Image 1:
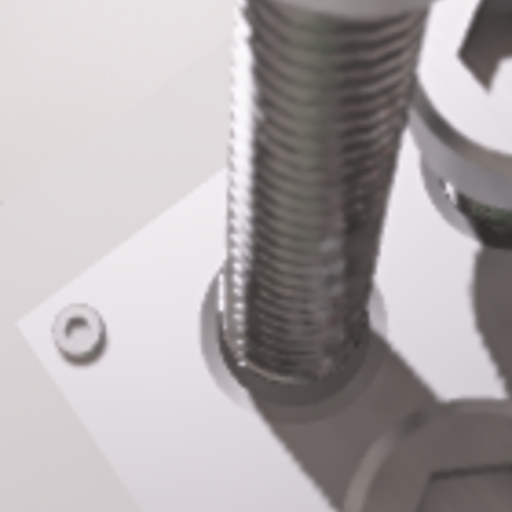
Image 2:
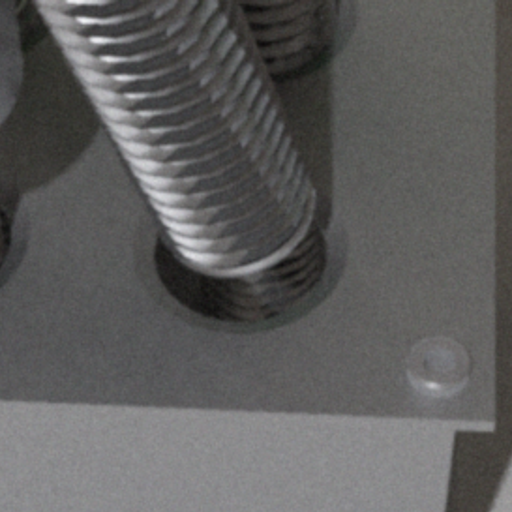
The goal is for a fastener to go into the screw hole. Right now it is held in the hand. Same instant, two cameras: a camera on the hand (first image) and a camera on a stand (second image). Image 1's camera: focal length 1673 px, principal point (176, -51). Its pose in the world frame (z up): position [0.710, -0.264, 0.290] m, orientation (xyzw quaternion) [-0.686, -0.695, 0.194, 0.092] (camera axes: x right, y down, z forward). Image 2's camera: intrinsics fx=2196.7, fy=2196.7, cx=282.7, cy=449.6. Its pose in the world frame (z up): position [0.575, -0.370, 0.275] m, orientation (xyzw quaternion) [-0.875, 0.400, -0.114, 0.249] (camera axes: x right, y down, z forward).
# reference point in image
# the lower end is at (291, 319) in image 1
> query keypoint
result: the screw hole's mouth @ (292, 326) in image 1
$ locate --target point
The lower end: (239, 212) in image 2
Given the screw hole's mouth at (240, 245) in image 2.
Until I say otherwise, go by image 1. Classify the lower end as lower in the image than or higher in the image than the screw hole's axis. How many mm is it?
0.2 mm lower
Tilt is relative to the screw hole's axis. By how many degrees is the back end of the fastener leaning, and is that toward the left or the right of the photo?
8°, toward the right.
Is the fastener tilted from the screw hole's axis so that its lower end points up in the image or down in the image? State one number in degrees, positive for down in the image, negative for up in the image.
12
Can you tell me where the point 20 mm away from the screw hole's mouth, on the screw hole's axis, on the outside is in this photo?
(277, 288)
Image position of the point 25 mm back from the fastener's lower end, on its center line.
(305, 215)
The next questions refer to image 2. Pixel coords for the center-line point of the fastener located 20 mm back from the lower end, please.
(182, 94)
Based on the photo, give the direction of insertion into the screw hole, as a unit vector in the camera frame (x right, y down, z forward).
[0.00, 0.53, 0.85]
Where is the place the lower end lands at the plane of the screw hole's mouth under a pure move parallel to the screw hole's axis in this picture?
(240, 243)
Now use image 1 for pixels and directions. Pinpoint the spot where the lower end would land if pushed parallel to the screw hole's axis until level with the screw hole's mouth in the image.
(294, 327)
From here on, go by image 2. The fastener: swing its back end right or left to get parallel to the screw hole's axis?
right
